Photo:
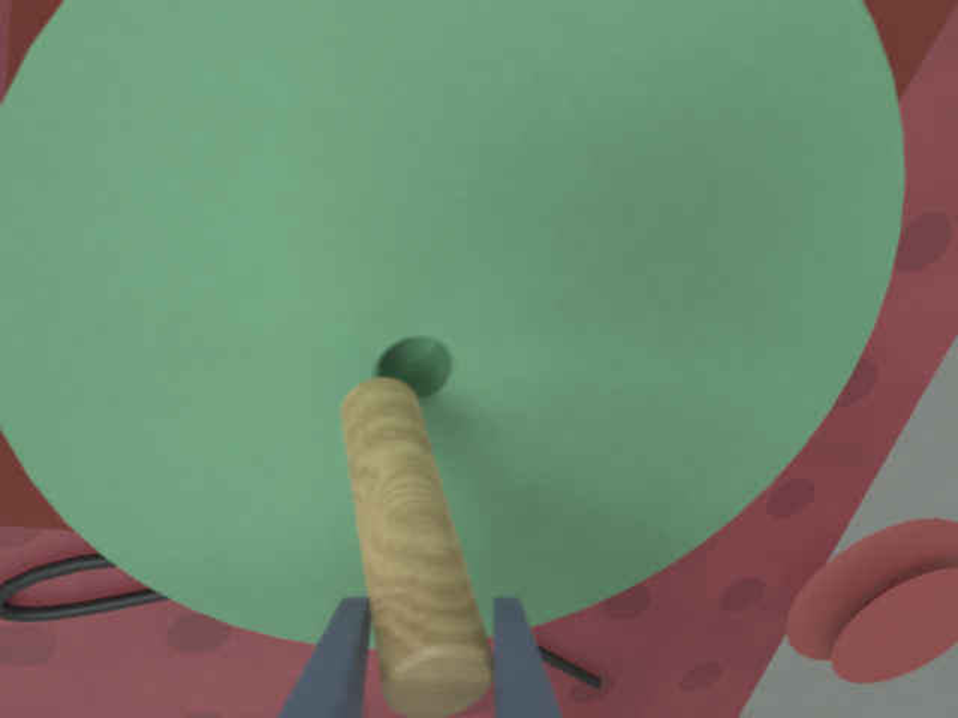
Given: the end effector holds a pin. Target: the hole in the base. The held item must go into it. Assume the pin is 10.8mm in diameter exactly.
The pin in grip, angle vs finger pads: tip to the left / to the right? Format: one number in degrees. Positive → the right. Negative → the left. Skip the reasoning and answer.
-13
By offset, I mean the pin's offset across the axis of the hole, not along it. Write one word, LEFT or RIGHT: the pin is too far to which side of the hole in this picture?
LEFT
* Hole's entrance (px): [416, 372]
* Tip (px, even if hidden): [379, 407]
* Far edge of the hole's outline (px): [423, 401]
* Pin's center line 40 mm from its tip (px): [431, 643]
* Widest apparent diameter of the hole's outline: 75 px
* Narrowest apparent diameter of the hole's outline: 61 px
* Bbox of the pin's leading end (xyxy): [344, 379, 412, 434]
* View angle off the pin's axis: 37°
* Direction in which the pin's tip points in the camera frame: [-0.23, -0.53, 0.81]
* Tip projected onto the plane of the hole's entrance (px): [372, 379]
